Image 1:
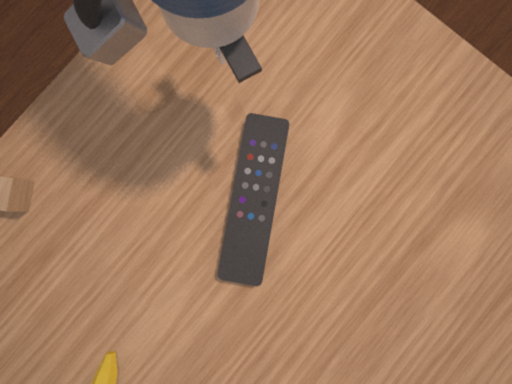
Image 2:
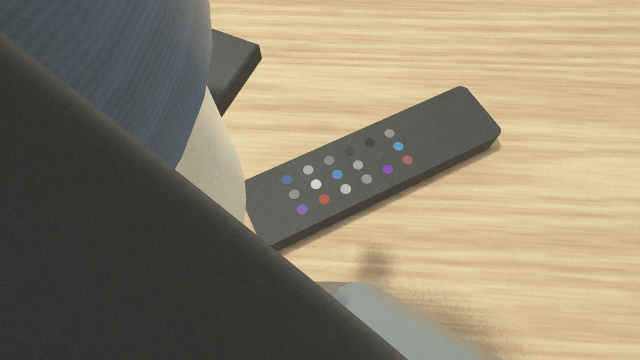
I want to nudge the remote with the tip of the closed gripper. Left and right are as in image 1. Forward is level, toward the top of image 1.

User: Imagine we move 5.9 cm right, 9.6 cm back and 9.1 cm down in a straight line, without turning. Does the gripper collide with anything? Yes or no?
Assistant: Yes
